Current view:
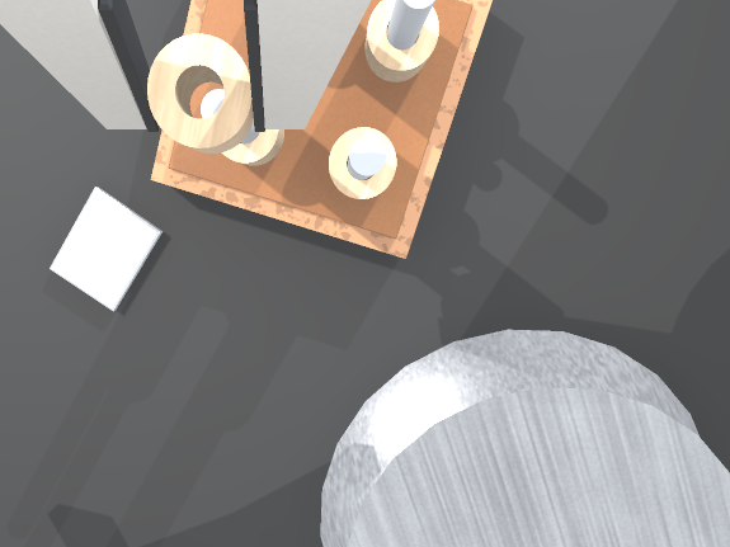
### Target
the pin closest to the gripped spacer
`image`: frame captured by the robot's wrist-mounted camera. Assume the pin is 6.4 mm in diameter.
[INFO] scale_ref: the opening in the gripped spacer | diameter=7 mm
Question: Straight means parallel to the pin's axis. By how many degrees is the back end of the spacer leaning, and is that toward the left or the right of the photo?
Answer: 3.9°, toward the right.

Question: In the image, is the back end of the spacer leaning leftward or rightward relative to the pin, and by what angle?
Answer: Rightward, 3.9°
